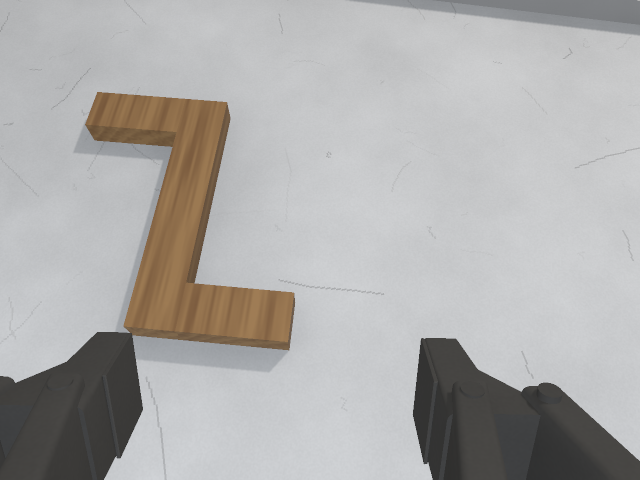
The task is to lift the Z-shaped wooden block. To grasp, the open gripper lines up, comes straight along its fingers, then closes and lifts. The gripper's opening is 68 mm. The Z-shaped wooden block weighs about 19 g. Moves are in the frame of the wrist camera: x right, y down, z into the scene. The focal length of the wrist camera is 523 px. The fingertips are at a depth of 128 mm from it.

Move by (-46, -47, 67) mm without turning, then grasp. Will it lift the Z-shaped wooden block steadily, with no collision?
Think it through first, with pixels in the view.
Open fingertips: (78, 199) and (260, 202)
Their height above the table: 12 mm
Way in: clear.
The fingers overlap it by 11 mm from their tips.
Width at the pads: 18 mm
Once gripped, the pads press on it about 5° from head-on.
Weight: about 19 g
Center of mass: (184, 208)
The pads can hold that.
Answer: Yes.

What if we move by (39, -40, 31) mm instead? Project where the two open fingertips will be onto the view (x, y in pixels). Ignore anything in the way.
(301, 214) and (526, 218)

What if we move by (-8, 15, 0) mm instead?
(104, 433) and (382, 438)

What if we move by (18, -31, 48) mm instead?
(240, 245) and (443, 248)
